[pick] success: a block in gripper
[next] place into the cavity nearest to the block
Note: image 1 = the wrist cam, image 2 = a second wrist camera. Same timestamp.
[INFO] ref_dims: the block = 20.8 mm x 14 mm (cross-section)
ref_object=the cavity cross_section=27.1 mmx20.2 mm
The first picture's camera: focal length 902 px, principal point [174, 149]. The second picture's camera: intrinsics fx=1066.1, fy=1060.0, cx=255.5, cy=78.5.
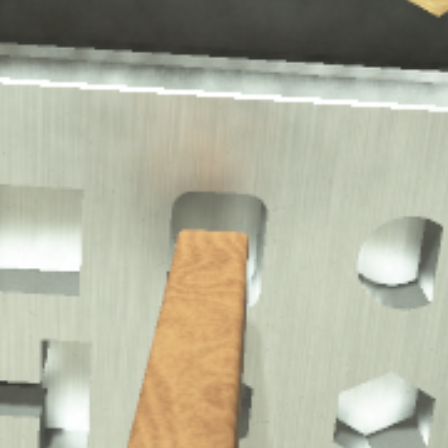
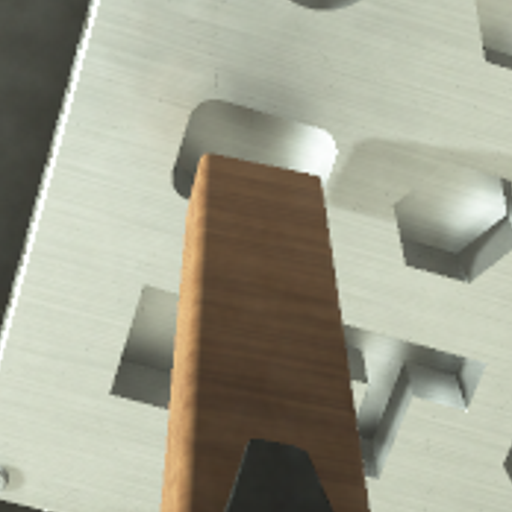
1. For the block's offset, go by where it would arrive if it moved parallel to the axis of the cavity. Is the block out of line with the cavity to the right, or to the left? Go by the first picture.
left

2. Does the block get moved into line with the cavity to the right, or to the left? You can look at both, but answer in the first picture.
right

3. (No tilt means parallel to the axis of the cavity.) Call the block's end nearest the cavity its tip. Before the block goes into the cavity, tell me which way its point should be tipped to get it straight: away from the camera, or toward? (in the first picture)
Away

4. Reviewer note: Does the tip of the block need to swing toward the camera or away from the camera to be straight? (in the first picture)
The tip needs to swing 2° away from the camera.

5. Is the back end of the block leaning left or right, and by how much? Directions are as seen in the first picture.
Left, 6°

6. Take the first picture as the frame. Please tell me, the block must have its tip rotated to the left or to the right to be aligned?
To the left.

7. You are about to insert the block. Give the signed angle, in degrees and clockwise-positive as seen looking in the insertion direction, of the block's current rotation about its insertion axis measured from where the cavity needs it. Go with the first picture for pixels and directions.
-4°

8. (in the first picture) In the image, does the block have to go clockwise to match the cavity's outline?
Yes.
